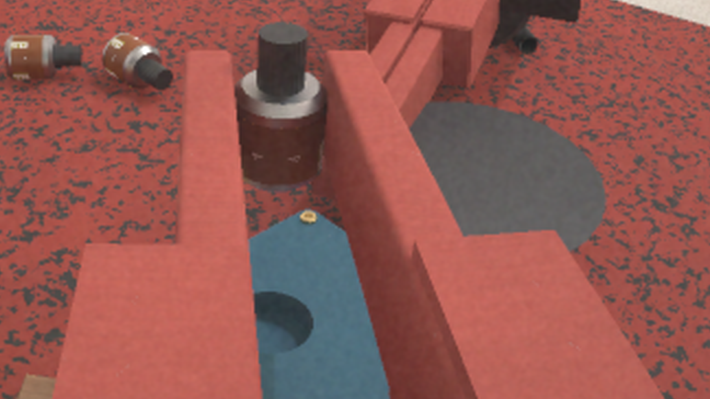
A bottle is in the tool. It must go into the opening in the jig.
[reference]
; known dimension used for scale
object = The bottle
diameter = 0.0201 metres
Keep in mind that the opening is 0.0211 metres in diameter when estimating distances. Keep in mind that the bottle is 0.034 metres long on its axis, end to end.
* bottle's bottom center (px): (275, 170)
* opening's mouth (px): (269, 321)
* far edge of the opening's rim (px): (271, 291)
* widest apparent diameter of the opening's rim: 87 px
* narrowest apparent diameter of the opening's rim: 62 px
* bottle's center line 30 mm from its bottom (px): (282, 49)
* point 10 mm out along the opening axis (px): (271, 292)
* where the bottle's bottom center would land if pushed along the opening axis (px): (267, 295)
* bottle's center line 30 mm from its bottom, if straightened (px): (282, 49)
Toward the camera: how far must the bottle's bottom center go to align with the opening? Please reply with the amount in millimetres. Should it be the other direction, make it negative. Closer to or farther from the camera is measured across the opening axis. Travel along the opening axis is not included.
9
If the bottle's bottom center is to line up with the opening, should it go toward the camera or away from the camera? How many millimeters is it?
toward, 9 mm
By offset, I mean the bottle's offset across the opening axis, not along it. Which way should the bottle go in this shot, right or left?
It should go right.
